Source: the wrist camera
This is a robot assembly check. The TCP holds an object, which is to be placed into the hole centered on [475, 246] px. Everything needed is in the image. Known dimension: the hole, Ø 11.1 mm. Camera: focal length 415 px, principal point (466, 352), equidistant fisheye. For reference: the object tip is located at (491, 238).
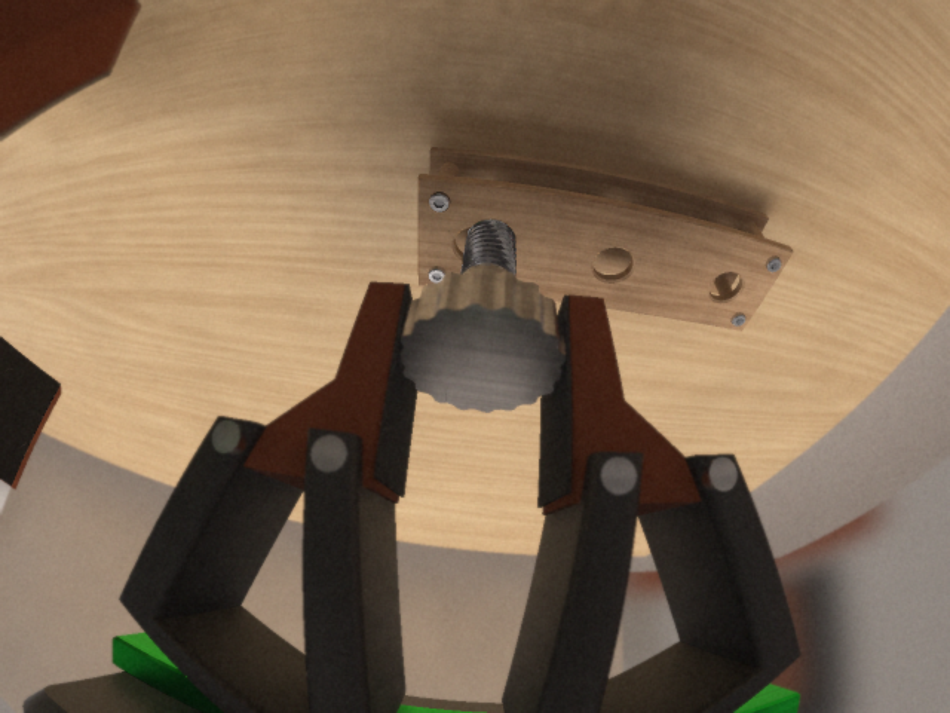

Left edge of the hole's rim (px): (454, 244)
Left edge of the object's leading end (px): (467, 236)
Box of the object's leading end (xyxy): [467, 218, 515, 258]
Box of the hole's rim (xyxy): [454, 228, 497, 263]
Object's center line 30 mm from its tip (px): (482, 353)
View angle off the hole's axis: 35°
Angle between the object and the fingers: 15°
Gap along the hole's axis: 18.7 mm
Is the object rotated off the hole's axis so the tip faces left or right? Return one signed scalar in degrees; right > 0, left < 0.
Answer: 0
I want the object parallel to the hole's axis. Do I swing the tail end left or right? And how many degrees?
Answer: 0°
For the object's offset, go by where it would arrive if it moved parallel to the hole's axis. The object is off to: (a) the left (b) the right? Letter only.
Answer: b
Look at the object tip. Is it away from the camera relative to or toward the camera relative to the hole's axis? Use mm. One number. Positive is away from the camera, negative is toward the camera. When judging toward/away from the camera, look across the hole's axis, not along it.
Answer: -15.6
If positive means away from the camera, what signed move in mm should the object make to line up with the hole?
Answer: +15.6 mm
